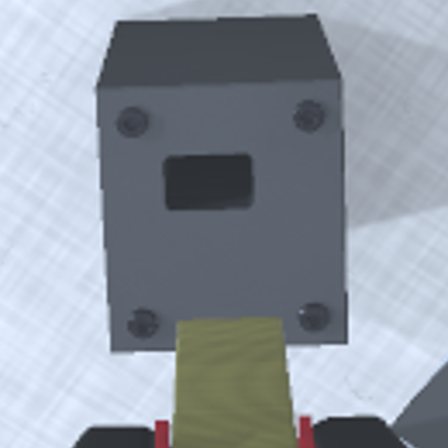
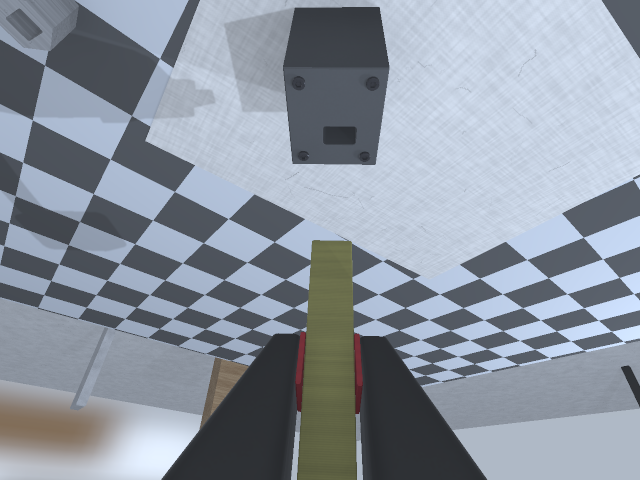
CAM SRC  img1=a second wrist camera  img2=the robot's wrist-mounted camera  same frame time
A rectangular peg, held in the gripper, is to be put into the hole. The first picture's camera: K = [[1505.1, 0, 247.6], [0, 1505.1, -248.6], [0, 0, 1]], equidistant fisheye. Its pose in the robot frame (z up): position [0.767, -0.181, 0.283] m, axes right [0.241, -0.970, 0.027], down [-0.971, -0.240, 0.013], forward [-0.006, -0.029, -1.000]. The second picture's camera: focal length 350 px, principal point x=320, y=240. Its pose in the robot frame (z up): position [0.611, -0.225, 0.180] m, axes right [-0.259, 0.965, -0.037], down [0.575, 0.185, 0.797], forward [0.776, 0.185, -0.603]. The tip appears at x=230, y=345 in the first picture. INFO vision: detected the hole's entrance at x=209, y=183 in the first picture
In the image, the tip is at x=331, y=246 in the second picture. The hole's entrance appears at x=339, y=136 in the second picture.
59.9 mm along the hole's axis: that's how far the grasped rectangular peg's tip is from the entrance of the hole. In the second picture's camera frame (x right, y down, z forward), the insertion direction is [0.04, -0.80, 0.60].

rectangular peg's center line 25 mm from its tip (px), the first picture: x=234, y=437
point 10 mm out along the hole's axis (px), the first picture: x=209, y=202
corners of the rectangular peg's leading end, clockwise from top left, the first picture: x=180, y=321, x=278, y=318, x=279, y=367, x=183, y=371
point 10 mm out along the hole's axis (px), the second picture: x=339, y=151
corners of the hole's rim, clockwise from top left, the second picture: x=322, y=126, x=356, y=126, x=355, y=144, x=322, y=144
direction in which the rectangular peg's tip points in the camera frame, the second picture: [0.04, -0.80, 0.60]
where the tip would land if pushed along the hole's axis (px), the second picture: x=334, y=131
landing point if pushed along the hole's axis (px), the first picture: x=224, y=195
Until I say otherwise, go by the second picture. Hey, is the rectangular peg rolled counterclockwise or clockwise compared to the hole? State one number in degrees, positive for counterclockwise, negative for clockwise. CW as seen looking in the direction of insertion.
0
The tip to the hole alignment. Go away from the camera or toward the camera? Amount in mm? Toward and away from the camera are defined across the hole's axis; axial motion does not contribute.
away, 2 mm
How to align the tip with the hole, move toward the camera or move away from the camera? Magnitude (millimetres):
away, 2 mm
